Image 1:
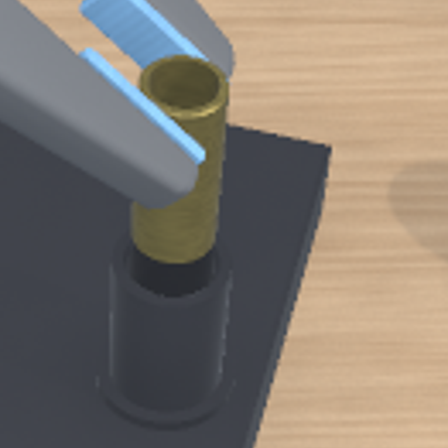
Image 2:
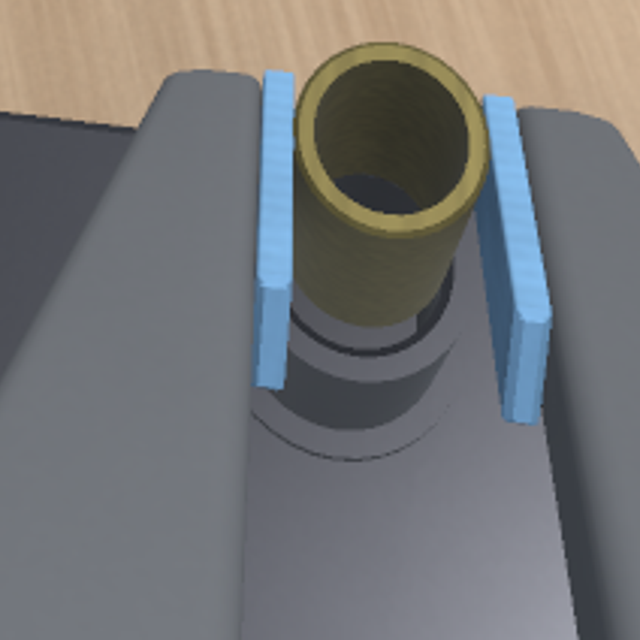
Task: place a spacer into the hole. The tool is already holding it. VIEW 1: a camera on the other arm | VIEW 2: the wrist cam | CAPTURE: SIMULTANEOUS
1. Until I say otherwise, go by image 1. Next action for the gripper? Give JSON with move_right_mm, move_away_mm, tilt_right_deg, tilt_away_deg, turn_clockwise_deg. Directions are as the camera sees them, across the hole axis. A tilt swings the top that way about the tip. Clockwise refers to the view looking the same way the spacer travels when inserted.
{"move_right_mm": 0.1, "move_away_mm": 0.0, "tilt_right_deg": 0, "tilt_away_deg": -1, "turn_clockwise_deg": 0}
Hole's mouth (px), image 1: [172, 261]
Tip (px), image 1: [173, 232]
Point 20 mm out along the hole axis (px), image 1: [178, 157]
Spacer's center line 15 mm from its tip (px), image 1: [179, 151]
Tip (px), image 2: [365, 240]
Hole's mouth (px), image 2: [359, 257]
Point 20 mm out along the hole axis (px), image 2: [380, 188]
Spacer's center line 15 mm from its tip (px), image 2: [378, 185]
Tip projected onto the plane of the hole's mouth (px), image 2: [359, 258]
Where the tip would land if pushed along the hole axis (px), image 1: [171, 261]
